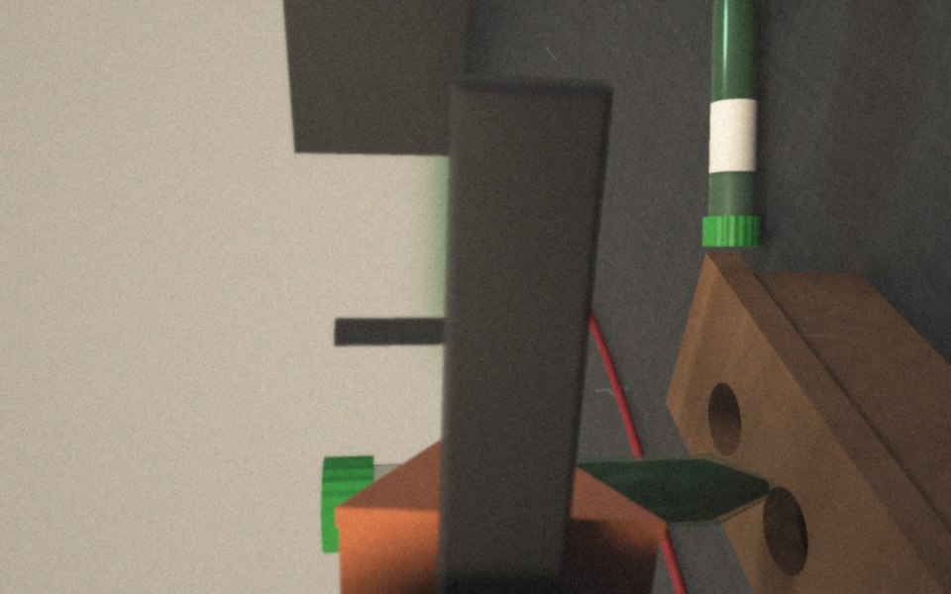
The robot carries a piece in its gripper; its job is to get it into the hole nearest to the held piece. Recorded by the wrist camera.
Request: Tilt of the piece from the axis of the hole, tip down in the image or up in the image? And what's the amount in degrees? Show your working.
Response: Tip at (771, 486)
50 mm back along its center line: (421, 500)
If it were straight, that would be at (421, 499)
The difference has a component of 1.3 px down in the image
At about 7.65 px/mm, that's 1.3 / 7.65 = 0.2 mm
Its tail end leans asin(0.2 / 50) = 0° that way
Answer: 0°
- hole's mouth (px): (784, 530)
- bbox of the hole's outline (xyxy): [763, 486, 808, 576]
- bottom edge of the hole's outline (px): (791, 576)
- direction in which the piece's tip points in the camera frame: [0.99, -0.01, 0.12]
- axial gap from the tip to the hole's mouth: 2.0 mm
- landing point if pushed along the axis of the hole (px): (783, 486)
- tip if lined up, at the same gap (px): (771, 531)
